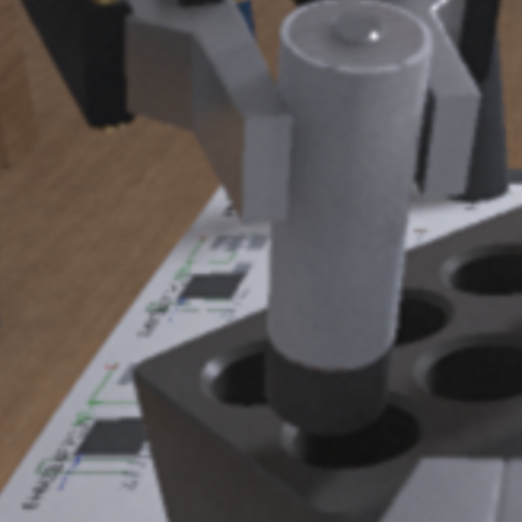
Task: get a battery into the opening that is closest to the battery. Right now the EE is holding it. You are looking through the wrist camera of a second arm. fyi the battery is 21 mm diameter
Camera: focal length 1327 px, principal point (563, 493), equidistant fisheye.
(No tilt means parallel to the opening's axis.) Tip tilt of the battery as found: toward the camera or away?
As found, the tip is tilted 15° away from the camera.

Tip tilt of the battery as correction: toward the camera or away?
As correction, the tip should be tilted 15° toward the camera.

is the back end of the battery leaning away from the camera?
no

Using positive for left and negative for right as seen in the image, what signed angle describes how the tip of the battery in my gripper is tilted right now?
9°

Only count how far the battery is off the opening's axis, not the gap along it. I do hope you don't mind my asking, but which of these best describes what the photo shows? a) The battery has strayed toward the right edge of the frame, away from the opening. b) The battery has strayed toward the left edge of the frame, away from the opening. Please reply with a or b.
b

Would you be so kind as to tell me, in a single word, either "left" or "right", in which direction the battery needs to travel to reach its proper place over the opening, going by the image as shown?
right
